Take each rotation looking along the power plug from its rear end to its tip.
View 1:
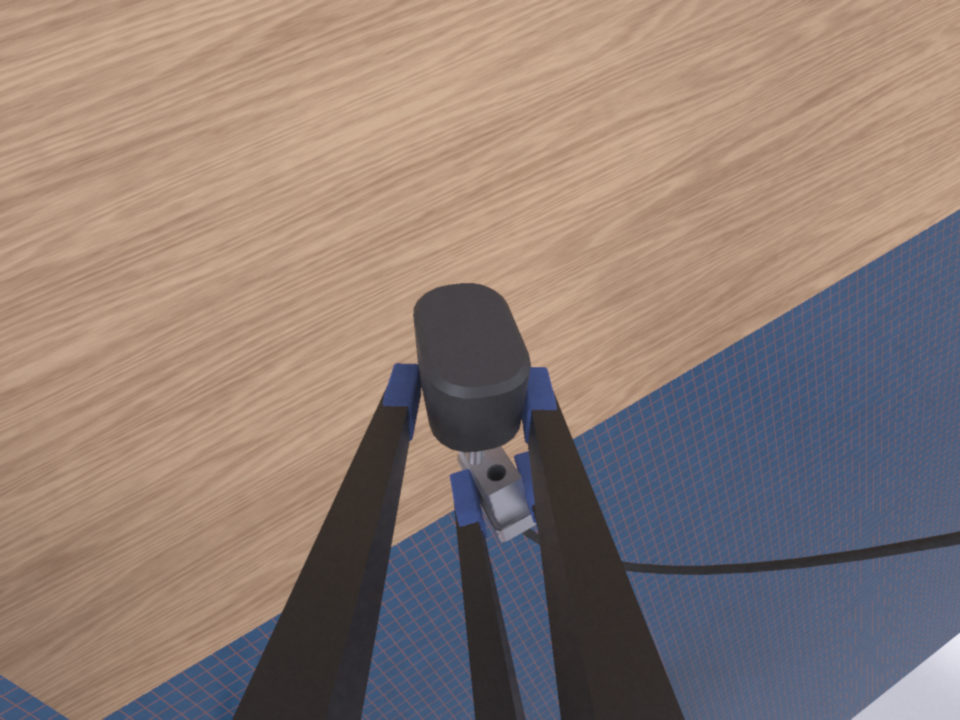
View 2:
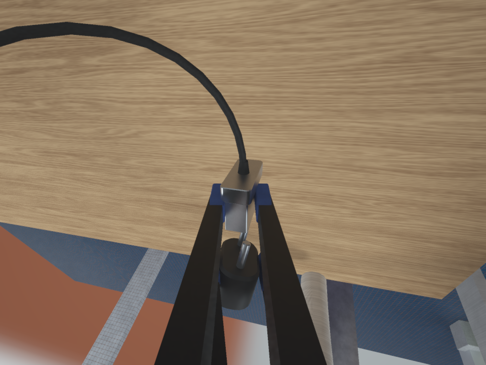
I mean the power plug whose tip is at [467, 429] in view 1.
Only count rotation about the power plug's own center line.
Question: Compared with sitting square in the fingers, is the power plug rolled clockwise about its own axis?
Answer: no

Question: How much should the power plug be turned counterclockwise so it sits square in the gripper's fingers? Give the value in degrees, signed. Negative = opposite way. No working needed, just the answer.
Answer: -14
